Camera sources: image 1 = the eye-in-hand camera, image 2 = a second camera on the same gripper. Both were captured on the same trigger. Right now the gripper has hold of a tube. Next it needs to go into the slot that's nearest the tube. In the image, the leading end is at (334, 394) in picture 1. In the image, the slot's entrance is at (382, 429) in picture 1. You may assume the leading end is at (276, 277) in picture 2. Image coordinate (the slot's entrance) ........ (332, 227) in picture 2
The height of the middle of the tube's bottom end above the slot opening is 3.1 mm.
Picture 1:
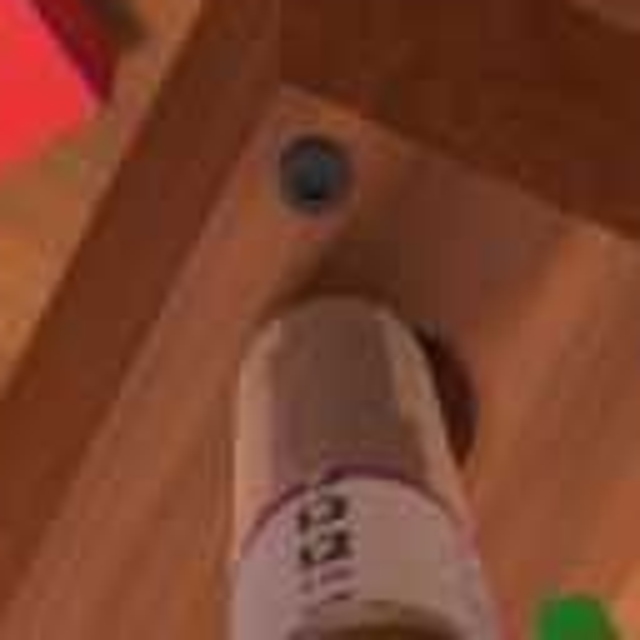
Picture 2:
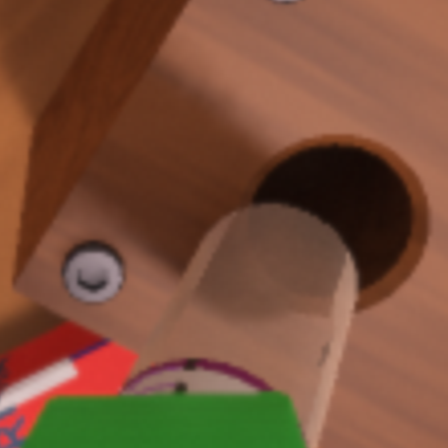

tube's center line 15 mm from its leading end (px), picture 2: (247, 348)
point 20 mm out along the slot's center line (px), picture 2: (369, 322)
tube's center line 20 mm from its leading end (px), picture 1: (347, 508)
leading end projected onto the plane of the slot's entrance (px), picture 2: (272, 264)
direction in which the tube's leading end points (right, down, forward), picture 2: [0.20, -0.33, 0.92]

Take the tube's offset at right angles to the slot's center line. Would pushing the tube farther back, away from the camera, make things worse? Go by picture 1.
No

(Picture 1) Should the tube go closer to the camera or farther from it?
Farther

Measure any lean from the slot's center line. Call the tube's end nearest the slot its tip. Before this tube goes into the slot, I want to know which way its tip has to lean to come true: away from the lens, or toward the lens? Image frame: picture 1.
Toward the lens

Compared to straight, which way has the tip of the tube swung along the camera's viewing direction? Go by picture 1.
Away from the camera
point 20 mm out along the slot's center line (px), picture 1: (404, 624)

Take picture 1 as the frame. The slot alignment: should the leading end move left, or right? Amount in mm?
3 mm right

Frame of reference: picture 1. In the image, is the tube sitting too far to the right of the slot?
No
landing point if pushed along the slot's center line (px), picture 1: (332, 369)

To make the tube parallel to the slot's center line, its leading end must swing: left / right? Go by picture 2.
left

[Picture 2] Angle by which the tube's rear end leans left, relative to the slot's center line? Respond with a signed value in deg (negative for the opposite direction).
+14

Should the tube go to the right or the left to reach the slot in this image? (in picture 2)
The right

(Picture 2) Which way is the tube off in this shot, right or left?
It's off to the left.

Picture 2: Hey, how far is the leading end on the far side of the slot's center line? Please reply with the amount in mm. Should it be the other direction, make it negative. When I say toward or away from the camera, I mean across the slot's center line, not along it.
+2

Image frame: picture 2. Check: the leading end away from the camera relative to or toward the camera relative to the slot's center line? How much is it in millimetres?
2 mm away
